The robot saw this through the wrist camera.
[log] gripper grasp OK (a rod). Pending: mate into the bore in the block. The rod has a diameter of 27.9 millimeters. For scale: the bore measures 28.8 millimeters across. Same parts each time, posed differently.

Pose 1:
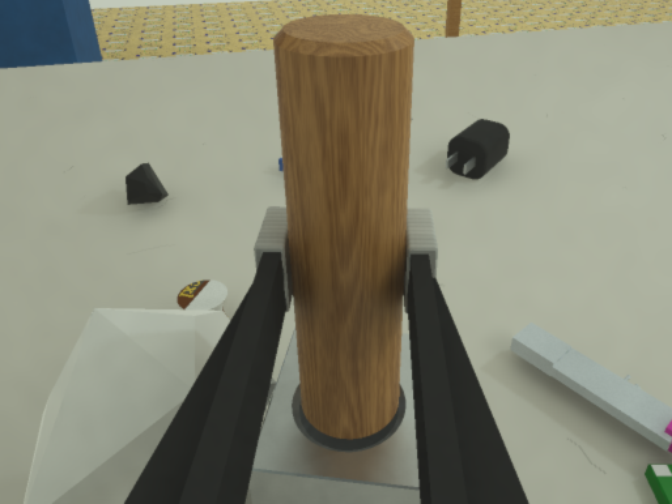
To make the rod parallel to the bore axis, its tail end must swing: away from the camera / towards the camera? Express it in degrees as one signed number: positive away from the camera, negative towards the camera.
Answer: 0
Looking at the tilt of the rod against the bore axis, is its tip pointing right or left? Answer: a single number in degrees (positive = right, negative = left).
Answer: 0
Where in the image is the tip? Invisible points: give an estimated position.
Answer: [350, 401]

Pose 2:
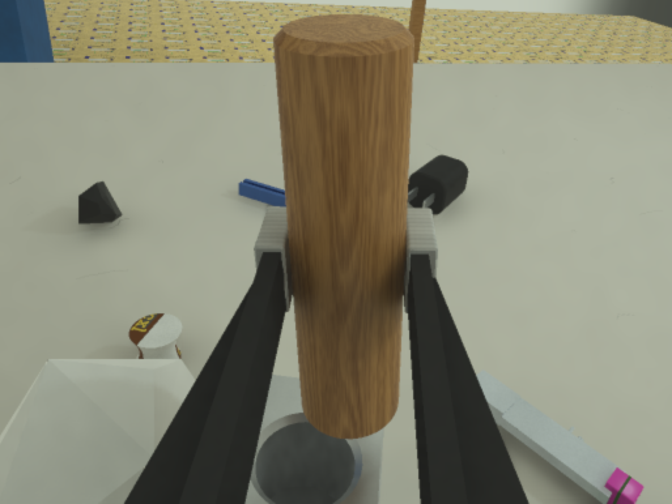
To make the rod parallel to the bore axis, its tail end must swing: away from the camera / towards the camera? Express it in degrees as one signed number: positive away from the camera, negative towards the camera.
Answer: 1
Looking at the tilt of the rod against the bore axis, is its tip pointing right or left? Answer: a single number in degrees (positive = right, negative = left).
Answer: 5
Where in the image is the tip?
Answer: [350, 401]

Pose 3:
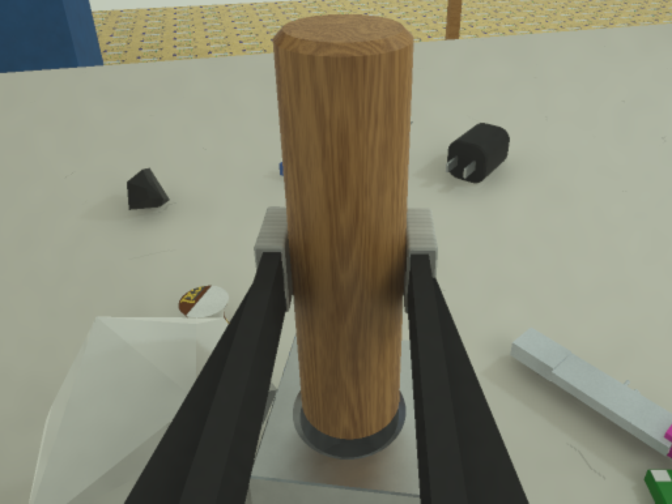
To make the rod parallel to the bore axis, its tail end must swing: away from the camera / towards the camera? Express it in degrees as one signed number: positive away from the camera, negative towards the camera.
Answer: 0
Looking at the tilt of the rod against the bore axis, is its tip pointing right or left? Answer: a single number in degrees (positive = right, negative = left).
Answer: 0
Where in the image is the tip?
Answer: [350, 401]

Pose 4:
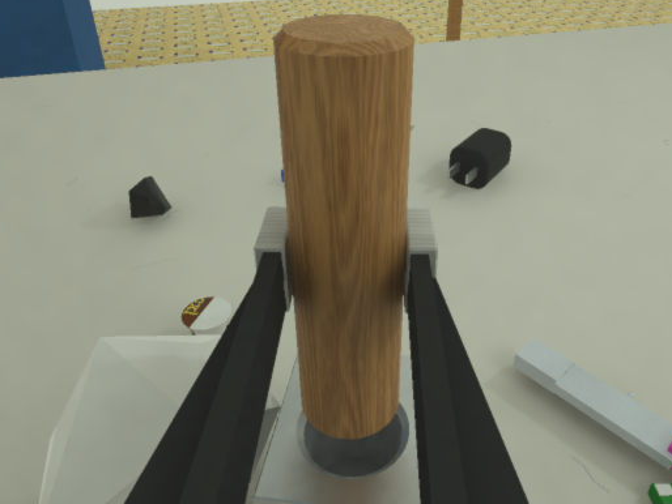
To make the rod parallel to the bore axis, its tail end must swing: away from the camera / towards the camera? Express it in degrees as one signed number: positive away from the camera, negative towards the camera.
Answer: 0
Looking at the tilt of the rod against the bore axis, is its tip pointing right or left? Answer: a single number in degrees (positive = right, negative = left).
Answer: 0
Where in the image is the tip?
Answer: [350, 401]

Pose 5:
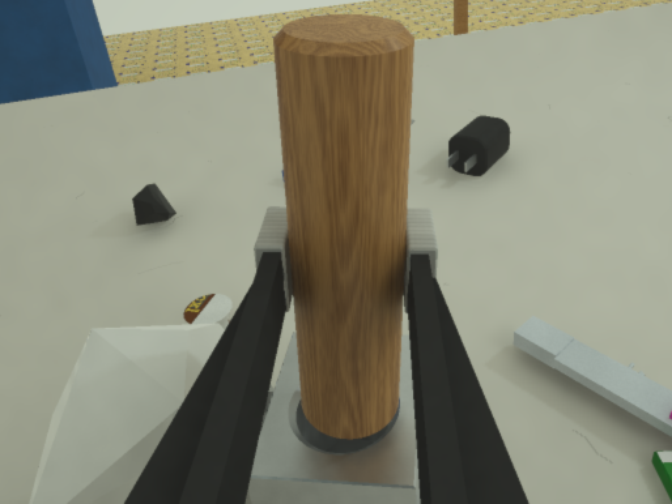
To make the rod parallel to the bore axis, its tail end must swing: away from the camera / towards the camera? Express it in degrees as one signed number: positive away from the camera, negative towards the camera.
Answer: 1
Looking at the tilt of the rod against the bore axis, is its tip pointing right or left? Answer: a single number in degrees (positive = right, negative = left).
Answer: -4
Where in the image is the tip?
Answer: [350, 401]

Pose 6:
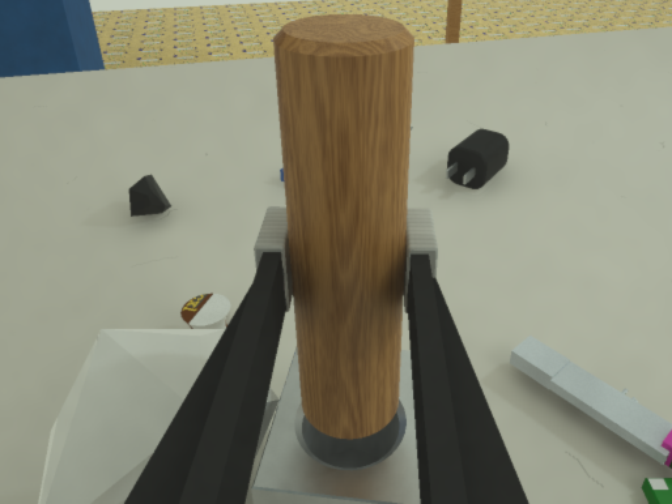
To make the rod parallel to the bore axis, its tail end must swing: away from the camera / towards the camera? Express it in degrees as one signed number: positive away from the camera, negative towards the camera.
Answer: 0
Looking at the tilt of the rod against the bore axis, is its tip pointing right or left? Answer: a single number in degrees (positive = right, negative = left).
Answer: 0
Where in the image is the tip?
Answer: [350, 401]

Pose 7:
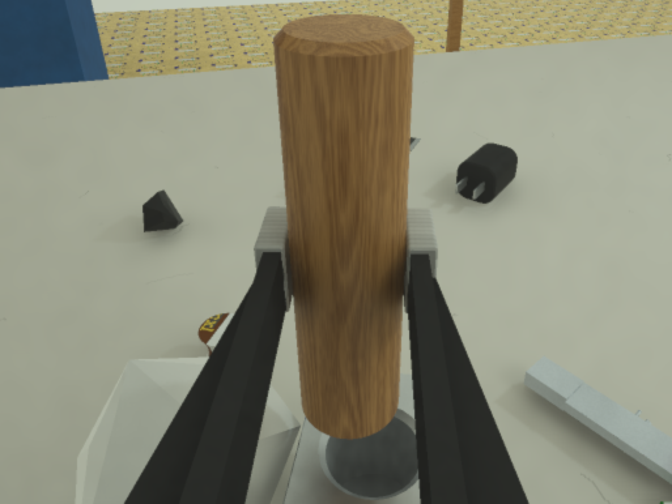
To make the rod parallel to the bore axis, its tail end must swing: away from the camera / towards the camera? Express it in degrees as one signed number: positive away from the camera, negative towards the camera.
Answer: 0
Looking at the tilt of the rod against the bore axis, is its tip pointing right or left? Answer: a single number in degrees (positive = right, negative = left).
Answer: 0
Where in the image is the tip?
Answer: [350, 401]

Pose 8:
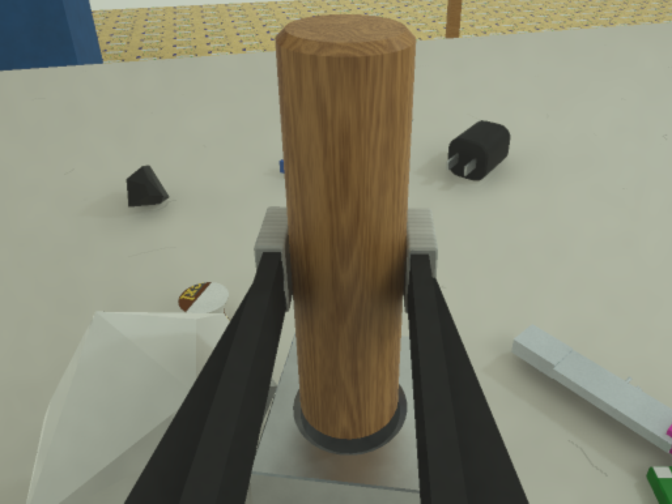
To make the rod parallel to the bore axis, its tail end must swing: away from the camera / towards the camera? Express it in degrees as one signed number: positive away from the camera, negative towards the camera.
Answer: 0
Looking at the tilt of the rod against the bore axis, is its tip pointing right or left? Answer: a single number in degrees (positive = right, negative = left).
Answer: 0
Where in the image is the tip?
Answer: [349, 401]
